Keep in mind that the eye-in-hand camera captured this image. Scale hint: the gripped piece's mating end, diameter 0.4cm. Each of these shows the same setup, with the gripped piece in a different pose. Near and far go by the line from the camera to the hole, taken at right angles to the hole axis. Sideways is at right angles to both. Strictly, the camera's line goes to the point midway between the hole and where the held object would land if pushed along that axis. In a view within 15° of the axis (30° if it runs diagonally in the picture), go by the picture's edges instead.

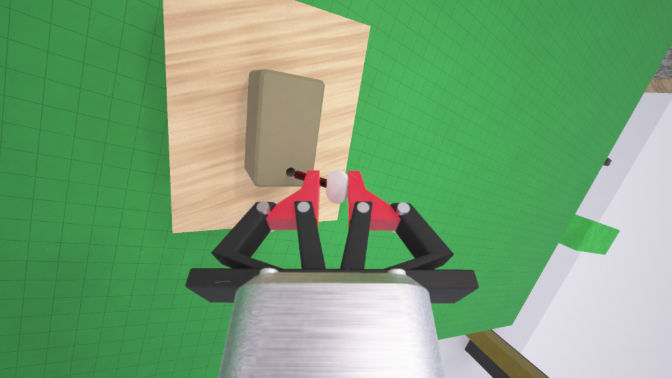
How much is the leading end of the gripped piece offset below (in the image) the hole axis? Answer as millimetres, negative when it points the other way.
-1.8
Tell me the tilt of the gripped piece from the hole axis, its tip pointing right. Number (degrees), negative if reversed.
-29
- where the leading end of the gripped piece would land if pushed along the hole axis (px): [290, 169]
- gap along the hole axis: 8.8 mm

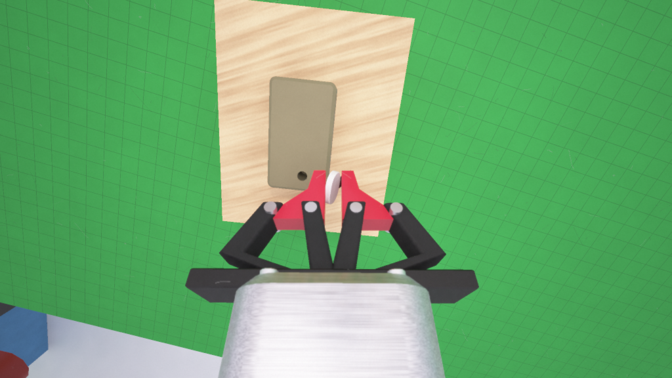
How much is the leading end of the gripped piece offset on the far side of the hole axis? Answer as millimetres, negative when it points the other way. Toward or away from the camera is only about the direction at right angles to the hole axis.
-6.9
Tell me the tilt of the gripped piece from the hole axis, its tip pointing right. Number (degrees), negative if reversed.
20
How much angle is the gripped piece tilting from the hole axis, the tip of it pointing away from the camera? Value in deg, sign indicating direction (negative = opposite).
-5
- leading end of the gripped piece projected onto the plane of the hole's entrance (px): [350, 173]
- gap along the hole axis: 0.8 mm

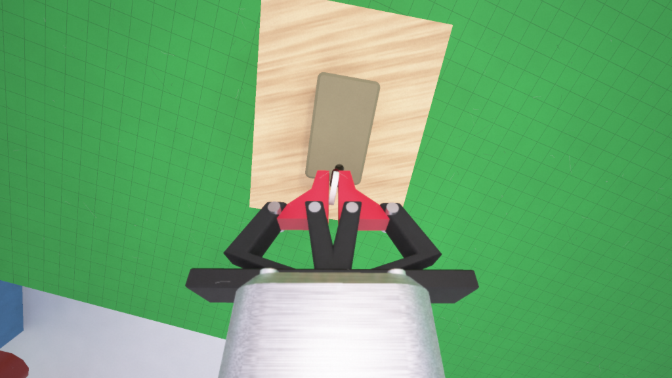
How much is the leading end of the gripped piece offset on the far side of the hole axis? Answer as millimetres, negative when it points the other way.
-0.7
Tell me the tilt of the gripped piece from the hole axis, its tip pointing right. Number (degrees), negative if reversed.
2
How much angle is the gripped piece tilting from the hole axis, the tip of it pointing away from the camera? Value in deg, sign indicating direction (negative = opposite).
0
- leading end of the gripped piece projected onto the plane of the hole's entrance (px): [335, 167]
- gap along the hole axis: 8.5 mm

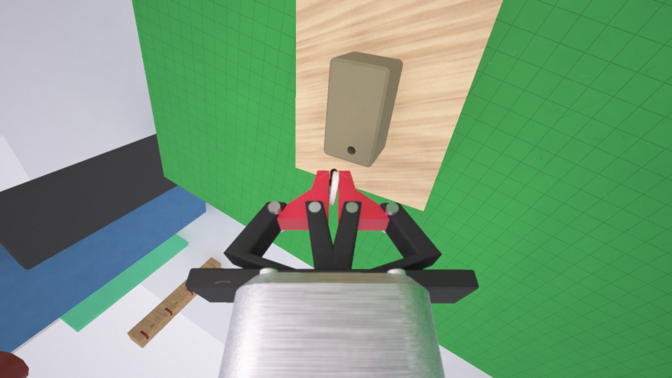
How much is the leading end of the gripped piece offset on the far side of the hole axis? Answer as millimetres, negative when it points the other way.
1.4
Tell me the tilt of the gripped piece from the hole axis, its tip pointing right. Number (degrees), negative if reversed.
-11
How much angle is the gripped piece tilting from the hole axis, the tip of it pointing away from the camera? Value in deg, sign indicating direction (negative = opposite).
26
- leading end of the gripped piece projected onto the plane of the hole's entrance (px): [351, 153]
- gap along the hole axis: 23.2 mm

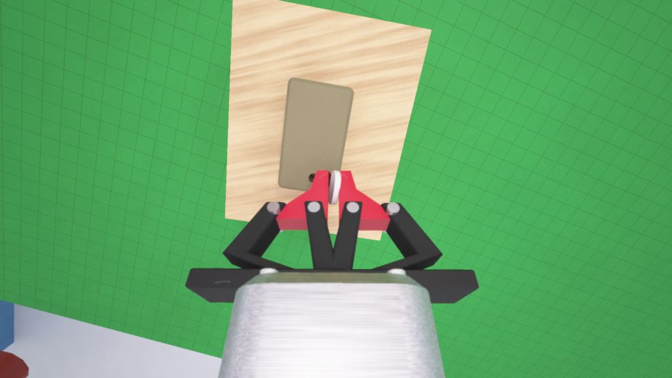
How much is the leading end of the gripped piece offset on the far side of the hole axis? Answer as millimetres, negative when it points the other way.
-3.7
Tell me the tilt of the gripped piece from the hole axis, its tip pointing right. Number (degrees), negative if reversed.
-10
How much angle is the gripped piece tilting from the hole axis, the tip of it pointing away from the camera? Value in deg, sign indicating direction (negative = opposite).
3
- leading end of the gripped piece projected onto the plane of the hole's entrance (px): [325, 173]
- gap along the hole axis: 0.5 mm

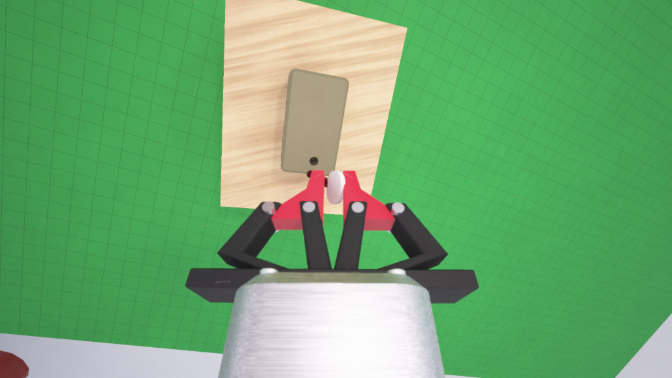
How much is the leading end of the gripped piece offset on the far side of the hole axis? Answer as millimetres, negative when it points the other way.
0.1
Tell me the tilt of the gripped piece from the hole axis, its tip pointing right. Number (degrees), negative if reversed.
-21
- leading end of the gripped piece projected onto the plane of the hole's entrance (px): [306, 164]
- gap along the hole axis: 18.9 mm

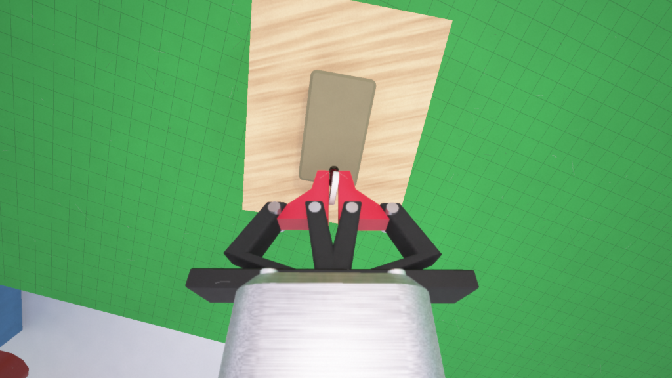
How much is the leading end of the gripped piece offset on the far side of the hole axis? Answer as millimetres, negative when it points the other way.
0.0
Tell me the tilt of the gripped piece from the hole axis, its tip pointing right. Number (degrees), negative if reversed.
0
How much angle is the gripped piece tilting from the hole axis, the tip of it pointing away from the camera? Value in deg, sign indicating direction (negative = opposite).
0
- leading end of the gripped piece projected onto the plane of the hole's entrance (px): [333, 170]
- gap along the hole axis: 2.6 mm

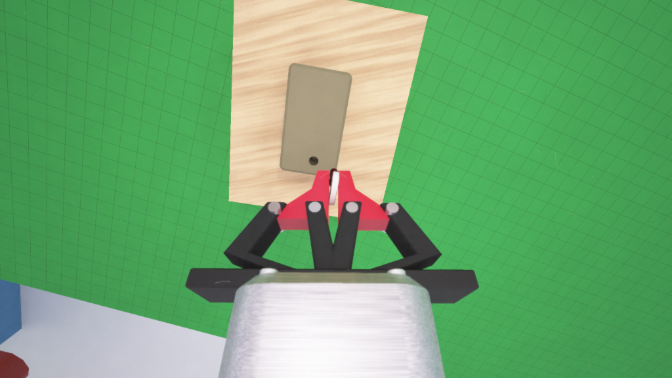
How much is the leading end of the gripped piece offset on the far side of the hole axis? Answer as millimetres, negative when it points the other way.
1.4
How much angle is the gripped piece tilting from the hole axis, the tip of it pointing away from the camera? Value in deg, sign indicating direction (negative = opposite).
-1
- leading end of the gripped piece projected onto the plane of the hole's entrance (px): [333, 166]
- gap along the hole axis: 9.4 mm
